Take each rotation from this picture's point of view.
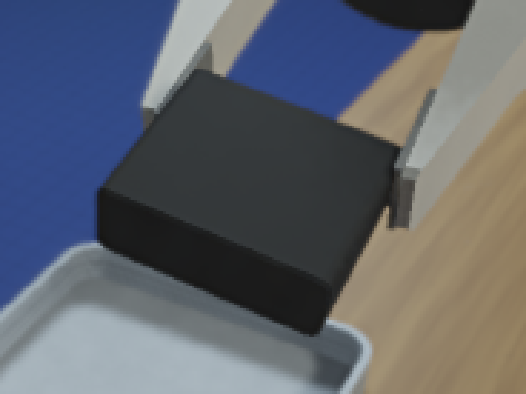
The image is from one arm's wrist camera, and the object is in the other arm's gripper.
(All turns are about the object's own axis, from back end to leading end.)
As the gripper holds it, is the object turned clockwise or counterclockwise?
Clockwise
